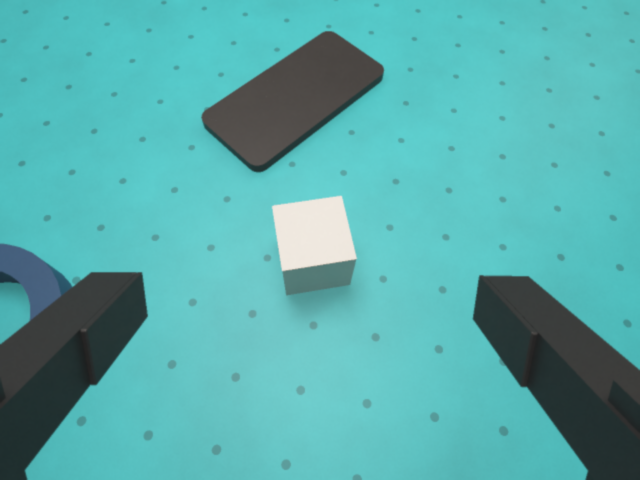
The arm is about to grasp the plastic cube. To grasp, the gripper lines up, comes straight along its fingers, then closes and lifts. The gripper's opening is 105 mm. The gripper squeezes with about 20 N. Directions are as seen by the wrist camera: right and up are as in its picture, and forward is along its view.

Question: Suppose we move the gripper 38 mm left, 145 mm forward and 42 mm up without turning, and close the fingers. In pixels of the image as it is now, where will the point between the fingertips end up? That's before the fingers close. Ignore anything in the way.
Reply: (258, 203)

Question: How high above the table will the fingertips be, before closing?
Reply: 34 mm

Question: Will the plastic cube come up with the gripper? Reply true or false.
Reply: false

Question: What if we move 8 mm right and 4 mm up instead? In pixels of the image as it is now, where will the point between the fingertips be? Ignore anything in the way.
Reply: (336, 284)

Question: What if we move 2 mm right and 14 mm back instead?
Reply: (319, 302)
